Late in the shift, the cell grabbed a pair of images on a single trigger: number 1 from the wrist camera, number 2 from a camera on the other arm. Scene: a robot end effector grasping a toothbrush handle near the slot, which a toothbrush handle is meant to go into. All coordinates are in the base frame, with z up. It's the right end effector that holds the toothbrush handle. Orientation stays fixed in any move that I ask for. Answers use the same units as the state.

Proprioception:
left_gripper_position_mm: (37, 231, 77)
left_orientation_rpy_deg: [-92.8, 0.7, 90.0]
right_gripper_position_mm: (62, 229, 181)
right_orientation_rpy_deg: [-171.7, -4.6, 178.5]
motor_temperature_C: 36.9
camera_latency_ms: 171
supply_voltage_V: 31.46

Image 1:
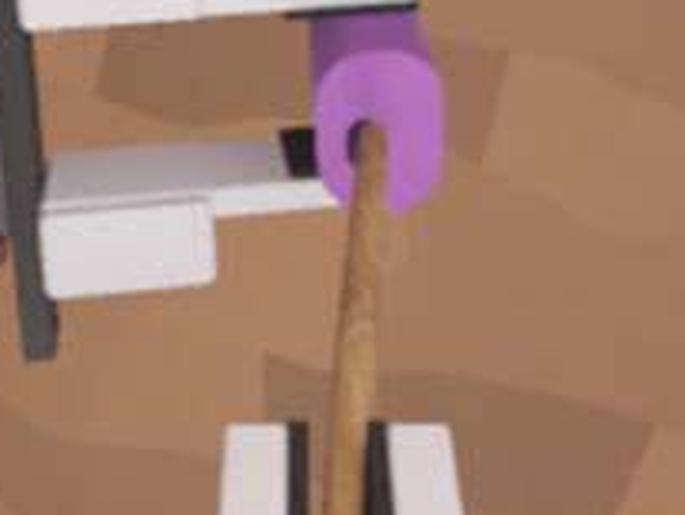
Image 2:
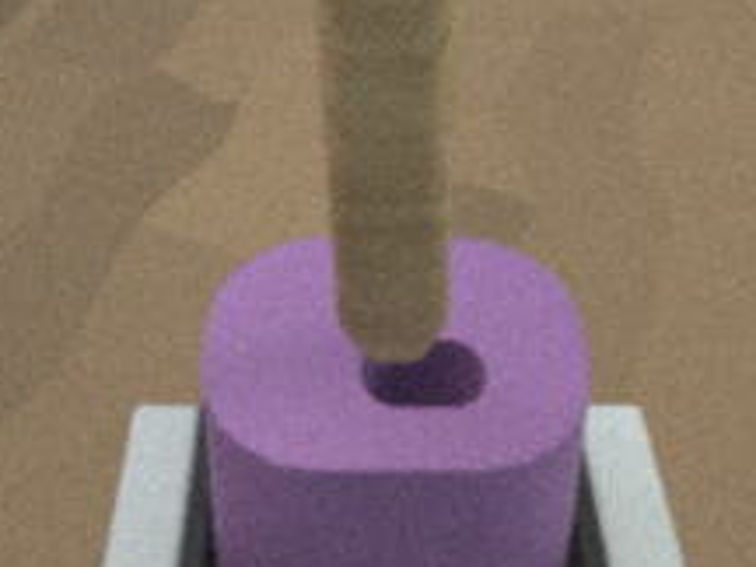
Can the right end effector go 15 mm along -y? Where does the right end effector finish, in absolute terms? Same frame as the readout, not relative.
(62, 214, 181)
